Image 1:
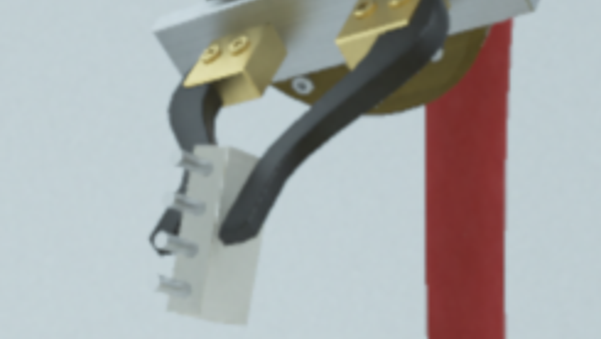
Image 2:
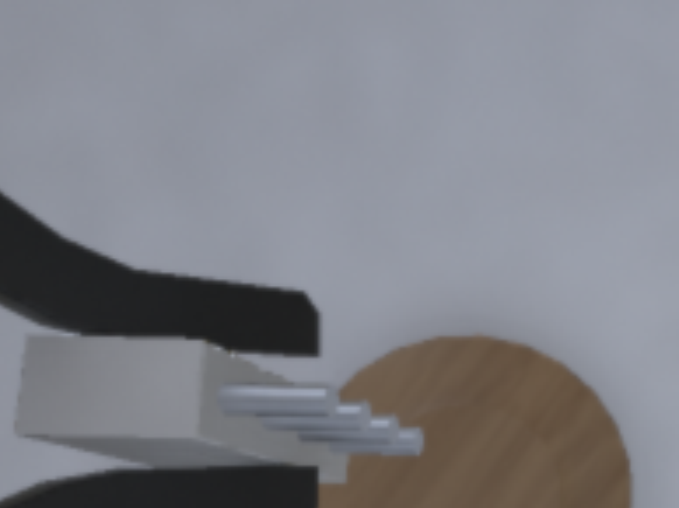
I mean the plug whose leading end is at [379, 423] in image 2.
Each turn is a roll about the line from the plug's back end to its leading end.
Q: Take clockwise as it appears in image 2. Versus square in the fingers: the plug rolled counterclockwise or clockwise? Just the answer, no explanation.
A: Clockwise
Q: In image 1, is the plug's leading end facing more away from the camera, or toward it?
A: Toward
